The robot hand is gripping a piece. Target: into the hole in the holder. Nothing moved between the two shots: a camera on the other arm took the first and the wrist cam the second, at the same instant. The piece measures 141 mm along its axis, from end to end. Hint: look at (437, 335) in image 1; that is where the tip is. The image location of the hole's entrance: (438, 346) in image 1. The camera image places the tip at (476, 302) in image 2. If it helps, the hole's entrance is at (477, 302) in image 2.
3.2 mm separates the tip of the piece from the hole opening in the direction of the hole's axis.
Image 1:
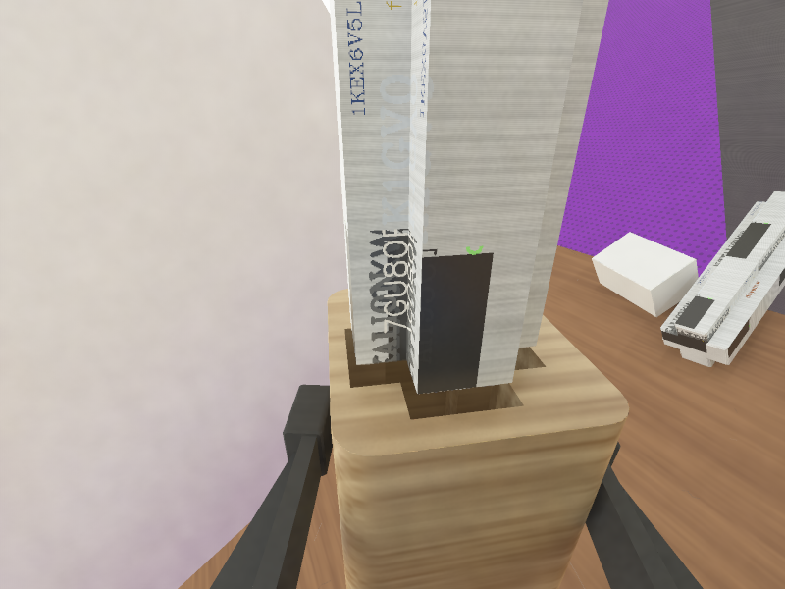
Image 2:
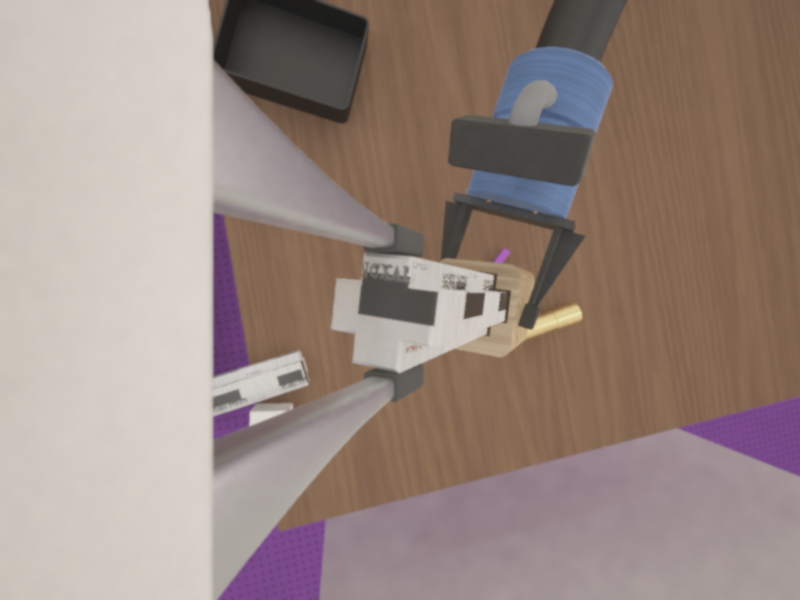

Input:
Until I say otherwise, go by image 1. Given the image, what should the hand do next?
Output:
It's lined up and straight, so guide it straight in.
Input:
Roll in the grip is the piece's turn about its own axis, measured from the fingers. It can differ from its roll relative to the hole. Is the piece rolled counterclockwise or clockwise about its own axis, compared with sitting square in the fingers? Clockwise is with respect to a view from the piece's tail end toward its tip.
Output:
Clockwise
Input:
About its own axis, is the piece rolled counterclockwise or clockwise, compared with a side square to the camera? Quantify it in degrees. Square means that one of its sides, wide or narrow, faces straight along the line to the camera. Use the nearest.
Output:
Counterclockwise, 17°
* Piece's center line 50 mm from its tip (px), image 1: (452, 91)
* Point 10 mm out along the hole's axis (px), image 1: (440, 309)
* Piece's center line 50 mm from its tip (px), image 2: (455, 304)
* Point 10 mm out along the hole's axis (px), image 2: (473, 303)
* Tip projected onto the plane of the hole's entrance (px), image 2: (478, 302)
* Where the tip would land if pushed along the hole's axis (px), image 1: (436, 346)
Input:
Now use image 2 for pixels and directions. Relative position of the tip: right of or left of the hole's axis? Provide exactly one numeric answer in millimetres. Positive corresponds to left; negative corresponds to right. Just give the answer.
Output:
-0.4
